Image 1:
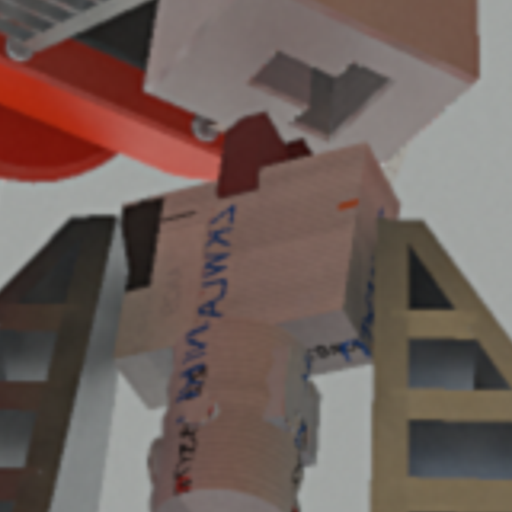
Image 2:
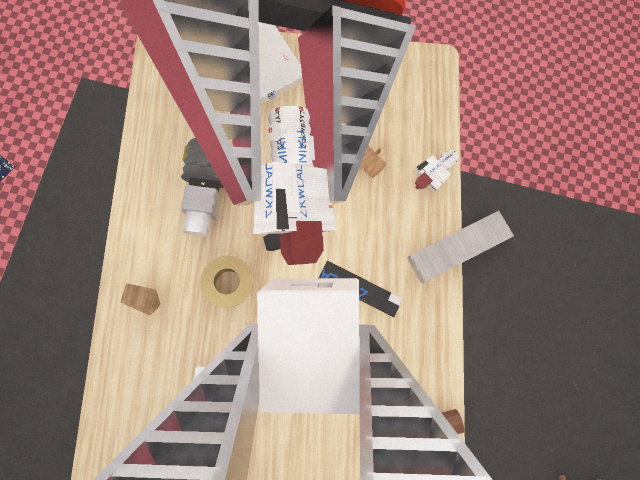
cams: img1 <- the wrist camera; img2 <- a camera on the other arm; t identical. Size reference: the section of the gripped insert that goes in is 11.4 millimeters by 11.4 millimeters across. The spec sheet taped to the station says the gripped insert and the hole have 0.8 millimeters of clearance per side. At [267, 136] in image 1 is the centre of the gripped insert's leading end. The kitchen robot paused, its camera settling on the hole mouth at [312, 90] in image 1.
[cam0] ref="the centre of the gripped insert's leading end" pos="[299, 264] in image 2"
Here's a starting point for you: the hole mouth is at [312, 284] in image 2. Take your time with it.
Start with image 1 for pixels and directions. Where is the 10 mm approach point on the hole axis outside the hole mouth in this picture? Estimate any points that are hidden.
[307, 159]
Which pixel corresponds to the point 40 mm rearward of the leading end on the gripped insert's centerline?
[232, 441]
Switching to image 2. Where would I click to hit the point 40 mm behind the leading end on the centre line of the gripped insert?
[290, 140]
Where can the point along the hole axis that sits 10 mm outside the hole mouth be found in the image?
[312, 253]
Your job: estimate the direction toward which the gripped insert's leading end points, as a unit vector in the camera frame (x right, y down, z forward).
[0.07, 1.00, -0.03]
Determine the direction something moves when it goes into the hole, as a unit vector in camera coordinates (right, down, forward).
[0.01, 1.00, 0.08]
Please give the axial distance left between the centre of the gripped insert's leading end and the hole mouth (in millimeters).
6.8 mm
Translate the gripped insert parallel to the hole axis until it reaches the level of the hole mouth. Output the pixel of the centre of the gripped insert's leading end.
[299, 285]
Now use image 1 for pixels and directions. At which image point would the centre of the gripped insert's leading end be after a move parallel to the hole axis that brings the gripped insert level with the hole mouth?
[271, 90]
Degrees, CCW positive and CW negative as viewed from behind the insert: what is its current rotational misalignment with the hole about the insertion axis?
-34.5°
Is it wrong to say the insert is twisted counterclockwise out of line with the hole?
Yes
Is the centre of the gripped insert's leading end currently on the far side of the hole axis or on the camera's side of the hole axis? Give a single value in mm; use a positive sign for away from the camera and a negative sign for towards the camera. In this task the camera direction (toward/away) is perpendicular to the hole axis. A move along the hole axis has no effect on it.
0.6
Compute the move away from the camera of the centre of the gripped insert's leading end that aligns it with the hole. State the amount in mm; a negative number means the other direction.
-0.6
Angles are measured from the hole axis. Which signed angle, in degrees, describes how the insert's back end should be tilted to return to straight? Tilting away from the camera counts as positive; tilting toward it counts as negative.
+6.8°
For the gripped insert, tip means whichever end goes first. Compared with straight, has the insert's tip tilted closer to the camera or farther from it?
Farther from the camera.
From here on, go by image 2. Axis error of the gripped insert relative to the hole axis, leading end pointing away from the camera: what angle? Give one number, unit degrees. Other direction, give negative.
-6.1
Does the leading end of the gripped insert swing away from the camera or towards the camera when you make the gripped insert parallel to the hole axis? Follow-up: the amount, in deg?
Away, 6.1 degrees
